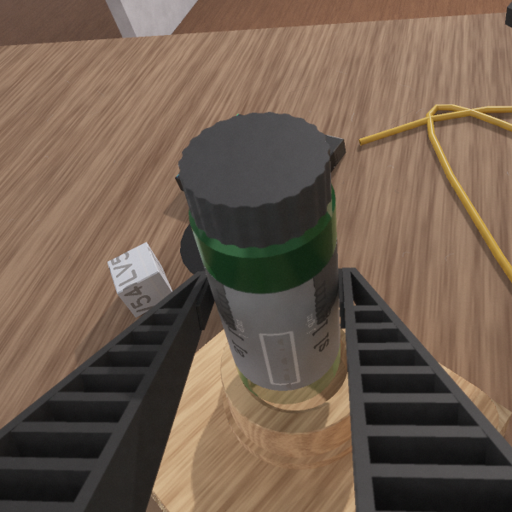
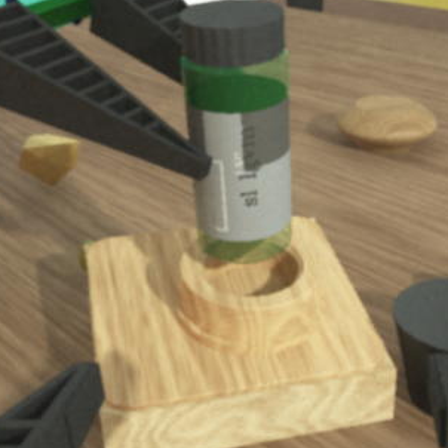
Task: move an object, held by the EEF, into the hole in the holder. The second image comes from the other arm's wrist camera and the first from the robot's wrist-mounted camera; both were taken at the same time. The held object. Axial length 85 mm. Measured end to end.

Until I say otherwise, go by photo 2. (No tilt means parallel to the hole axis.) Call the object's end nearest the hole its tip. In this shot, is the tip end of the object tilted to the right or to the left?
It's tilted to the right.
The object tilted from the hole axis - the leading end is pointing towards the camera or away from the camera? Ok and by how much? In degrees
towards, 2 degrees
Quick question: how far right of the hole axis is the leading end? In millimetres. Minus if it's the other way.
-2.1
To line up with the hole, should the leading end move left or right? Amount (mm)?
right, 2.1 mm
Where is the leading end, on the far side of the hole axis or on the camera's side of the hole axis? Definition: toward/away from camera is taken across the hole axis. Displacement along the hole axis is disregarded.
far side
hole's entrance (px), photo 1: x=296, y=357
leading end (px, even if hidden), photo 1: x=288, y=355
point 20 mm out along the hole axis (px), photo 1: x=291, y=322
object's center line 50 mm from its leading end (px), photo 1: x=271, y=259
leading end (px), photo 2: x=245, y=240
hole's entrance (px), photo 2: x=250, y=263
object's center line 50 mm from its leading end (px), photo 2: x=238, y=117
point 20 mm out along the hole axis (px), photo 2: x=251, y=218
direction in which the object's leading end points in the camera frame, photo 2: [0.03, 0.83, 0.55]
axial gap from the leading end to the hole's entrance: 7.4 mm
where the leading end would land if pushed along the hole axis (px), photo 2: x=245, y=256
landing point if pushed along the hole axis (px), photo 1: x=290, y=368
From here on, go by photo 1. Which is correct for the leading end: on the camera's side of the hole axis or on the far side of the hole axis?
camera's side
